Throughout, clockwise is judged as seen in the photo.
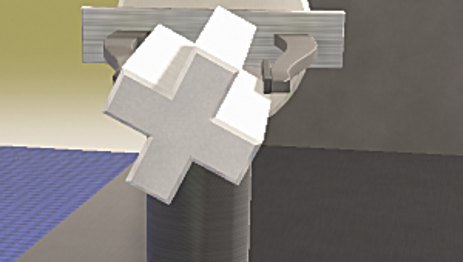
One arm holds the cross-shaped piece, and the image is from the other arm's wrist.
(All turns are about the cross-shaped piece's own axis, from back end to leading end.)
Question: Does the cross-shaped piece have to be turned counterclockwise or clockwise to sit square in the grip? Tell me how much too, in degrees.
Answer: 27° counterclockwise
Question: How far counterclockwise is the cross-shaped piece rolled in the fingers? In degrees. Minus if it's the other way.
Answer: -27
